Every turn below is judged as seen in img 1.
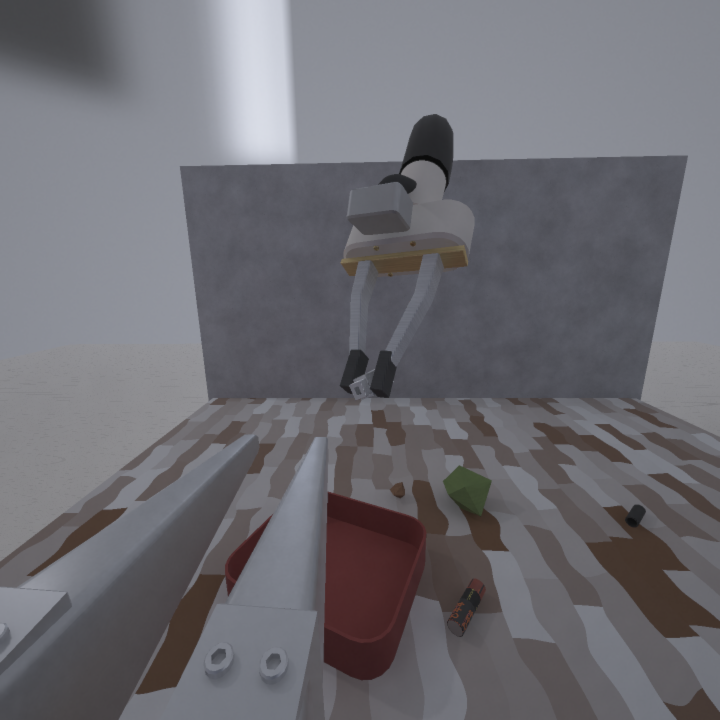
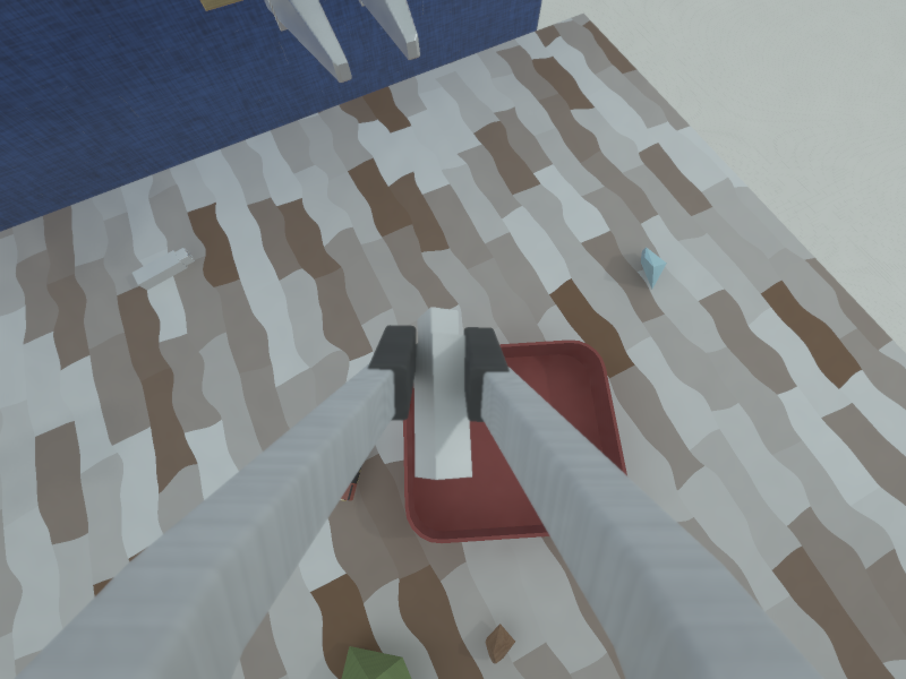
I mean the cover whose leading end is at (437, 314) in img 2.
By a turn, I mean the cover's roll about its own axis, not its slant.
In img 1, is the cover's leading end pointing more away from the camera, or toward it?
Toward

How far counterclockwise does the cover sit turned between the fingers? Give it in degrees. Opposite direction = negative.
23

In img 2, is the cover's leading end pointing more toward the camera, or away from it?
Away
